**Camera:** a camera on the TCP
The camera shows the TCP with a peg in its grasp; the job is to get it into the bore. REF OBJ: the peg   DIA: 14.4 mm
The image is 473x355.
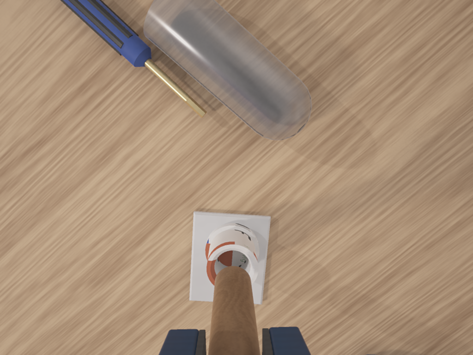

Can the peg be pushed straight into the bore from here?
Yes. It's lined up and straight, so slide it straight in.
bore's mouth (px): (232, 269)
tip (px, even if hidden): (232, 281)
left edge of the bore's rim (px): (214, 269)
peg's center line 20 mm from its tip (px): (233, 314)
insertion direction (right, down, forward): [-0.02, -0.19, 0.98]
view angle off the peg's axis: 31°
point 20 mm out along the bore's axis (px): (232, 296)
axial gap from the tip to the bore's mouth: 10 mm
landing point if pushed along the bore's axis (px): (232, 269)
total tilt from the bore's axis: 1°
